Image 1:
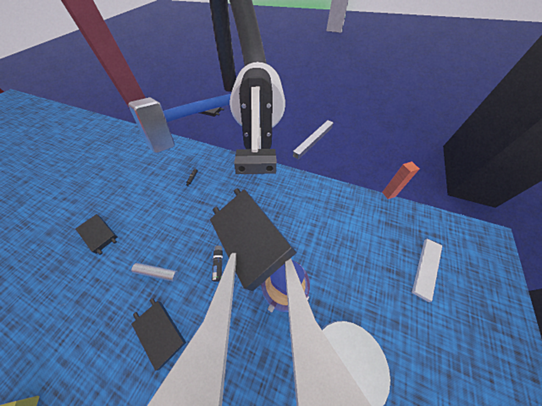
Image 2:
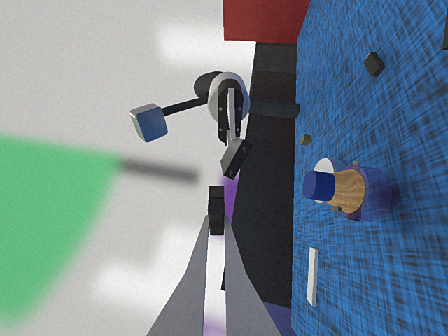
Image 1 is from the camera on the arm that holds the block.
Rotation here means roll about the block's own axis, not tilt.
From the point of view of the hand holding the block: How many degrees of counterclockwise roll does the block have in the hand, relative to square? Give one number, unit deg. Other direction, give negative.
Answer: +29
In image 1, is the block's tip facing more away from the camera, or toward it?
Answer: away
